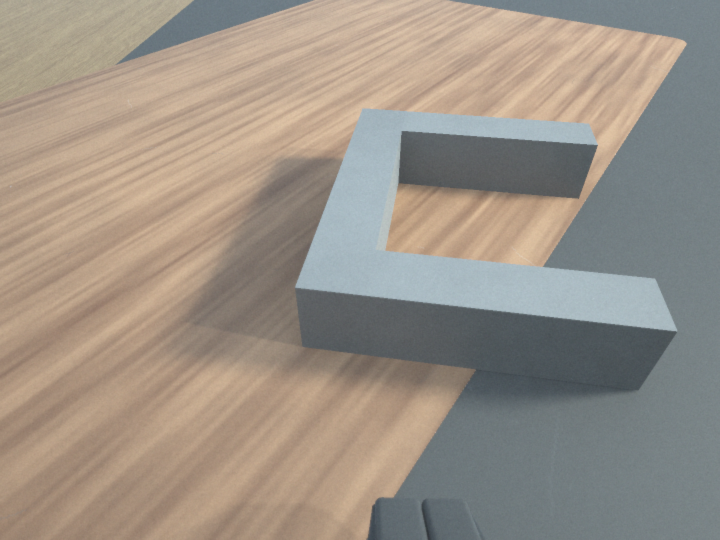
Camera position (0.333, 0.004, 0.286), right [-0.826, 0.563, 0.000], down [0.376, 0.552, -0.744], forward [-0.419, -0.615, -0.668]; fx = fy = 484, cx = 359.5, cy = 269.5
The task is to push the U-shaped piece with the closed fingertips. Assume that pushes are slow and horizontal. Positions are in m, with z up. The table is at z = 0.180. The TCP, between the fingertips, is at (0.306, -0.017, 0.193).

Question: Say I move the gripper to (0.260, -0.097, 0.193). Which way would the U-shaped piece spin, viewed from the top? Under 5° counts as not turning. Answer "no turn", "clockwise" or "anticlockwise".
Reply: clockwise

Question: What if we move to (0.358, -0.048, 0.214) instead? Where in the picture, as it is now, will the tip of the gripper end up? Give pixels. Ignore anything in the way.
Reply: (15, 507)
